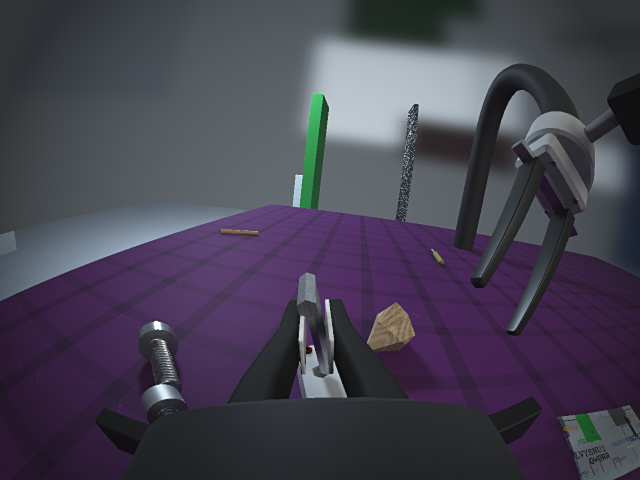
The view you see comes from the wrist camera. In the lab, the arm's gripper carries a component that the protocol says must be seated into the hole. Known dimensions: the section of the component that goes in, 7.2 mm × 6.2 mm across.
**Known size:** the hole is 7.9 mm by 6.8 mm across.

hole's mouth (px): [320, 371]

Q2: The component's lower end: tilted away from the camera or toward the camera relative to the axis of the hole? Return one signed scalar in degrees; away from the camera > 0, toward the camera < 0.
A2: 6

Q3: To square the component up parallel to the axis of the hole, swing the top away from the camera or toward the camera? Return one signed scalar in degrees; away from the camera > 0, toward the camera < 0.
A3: 6

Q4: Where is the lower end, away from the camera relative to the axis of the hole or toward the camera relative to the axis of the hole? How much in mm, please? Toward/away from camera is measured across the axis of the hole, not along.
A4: 1.5 mm toward

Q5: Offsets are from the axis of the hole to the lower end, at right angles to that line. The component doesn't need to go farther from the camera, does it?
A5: Yes, it does.

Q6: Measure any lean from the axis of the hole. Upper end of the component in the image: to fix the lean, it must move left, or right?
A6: right

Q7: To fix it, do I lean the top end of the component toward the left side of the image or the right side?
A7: Right side

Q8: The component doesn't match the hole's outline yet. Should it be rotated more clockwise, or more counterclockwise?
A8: It should be rotated more counterclockwise.

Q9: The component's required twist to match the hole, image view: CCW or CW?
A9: CCW

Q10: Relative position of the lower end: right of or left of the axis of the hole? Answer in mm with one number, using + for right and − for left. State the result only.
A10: 3.1
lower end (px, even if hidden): [327, 370]
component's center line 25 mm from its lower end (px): [318, 331]
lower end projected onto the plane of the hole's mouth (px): [326, 374]
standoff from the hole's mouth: 3.3 mm
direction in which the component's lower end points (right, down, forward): [0.16, 0.94, 0.30]

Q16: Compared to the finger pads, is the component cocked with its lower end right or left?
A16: right
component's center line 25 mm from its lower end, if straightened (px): [334, 328]
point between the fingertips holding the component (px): [315, 315]
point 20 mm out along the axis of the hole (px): [325, 340]
